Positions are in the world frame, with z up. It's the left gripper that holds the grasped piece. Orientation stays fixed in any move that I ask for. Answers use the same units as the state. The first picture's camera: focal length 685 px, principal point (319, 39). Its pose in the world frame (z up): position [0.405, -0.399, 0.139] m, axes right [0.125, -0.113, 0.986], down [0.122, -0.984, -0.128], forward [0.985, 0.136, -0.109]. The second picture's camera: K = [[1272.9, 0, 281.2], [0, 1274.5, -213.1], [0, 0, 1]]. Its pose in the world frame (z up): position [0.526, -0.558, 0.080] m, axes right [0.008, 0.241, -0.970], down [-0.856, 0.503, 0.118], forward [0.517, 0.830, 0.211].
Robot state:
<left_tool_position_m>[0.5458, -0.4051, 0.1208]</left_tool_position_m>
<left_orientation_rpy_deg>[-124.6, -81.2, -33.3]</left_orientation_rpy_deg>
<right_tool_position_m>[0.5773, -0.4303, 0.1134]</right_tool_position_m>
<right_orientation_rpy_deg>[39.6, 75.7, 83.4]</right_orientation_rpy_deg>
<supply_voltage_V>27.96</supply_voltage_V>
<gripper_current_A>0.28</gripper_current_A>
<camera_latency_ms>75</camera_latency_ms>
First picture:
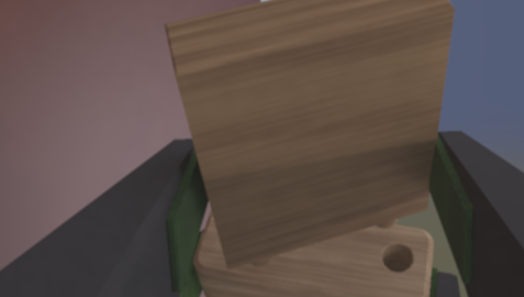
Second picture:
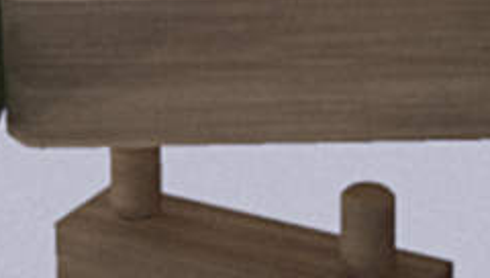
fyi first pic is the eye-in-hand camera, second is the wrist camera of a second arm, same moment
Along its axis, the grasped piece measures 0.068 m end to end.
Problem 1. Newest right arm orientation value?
[39.6, 75.7, 83.4]

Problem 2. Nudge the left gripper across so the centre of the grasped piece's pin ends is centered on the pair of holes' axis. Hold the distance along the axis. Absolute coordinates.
[0.5465, -0.4047, 0.1232]
